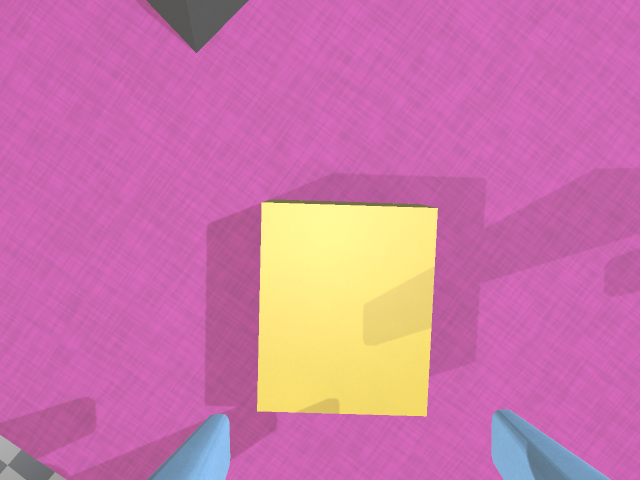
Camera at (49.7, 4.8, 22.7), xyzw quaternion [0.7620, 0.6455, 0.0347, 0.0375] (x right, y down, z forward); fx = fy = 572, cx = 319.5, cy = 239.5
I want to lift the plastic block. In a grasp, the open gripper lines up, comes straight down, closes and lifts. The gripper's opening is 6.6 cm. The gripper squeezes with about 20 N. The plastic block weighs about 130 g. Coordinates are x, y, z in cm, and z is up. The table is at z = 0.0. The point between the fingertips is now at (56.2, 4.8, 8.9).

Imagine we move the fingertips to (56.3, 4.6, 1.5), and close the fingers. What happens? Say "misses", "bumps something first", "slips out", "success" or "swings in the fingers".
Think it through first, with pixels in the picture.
Open fingertips: (255, 356) and (428, 354)
Their height above the table: 1.5 cm
Way in: clear.
The fingers overlap it by 1.9 cm from their tips.
Width at the pads: 5.9 cm
Once gripped, the pads press on it head-on.
Weight: about 130 g
Center of mass: (343, 301), 2.1 cm horizontally from the middle of where it's gripped
The pads can hold that.
Answer: success

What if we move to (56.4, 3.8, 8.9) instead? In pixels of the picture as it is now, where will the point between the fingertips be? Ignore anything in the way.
(322, 453)

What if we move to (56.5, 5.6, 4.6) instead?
(376, 382)
